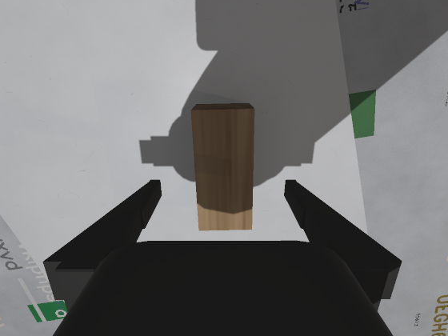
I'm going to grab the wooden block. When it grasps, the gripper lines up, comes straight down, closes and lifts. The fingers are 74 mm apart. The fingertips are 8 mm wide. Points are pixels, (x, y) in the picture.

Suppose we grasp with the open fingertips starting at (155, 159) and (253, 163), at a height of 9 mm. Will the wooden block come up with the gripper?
Yes
